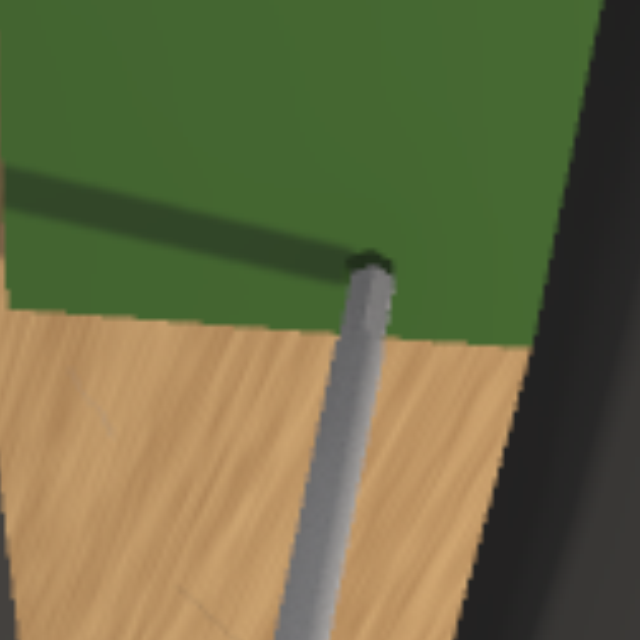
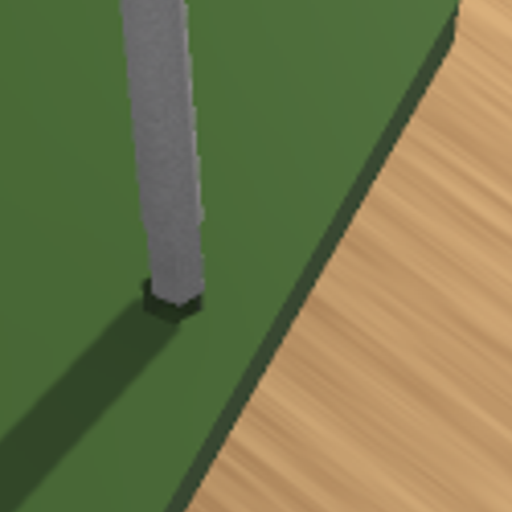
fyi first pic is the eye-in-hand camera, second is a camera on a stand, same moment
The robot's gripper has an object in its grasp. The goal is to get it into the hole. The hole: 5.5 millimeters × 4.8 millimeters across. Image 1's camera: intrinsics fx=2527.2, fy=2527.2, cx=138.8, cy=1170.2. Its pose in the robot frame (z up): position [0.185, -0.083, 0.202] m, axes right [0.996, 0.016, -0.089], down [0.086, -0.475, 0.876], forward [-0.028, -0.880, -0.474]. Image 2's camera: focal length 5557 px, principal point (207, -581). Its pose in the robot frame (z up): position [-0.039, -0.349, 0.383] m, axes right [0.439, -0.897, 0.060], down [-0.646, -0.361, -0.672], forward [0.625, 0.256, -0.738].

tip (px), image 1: (372, 283)
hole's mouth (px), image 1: (368, 271)
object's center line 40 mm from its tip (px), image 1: (314, 573)
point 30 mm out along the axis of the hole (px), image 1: (353, 502)
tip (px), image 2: (177, 281)
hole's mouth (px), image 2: (172, 295)
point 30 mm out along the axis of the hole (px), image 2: (194, 76)
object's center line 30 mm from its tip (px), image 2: (159, 78)
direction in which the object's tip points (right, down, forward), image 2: [0.04, 0.63, 0.77]
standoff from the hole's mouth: 1.4 mm
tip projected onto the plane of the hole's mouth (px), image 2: (176, 291)
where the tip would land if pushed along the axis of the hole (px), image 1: (373, 273)
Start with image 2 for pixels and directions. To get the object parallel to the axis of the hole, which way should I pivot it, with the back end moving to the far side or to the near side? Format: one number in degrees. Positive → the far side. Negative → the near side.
3
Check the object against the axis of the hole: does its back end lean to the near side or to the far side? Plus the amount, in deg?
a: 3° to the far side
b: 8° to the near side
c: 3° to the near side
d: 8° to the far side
c
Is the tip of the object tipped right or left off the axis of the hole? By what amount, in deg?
right, 6°
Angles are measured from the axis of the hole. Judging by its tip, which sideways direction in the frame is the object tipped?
Right
